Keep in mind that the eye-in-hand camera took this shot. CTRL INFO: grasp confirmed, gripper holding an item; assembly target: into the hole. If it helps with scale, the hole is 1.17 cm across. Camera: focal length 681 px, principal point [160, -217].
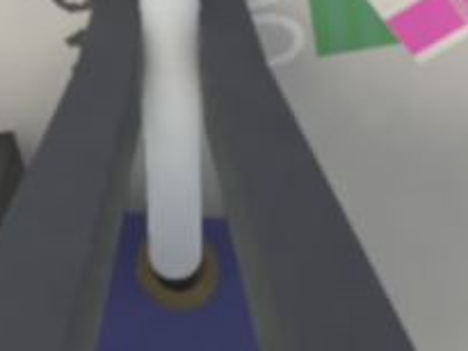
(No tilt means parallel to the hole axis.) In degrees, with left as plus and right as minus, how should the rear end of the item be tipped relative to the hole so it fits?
-7.0°
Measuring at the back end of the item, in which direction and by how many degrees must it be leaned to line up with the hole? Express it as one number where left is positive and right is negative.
-7.0°
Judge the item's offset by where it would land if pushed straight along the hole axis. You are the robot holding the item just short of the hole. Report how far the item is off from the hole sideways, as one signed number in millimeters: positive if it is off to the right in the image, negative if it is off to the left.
-0.9 mm
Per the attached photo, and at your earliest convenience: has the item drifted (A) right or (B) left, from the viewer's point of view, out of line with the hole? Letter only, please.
B
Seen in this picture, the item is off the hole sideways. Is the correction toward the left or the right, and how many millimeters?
Toward the right, 0.9 mm
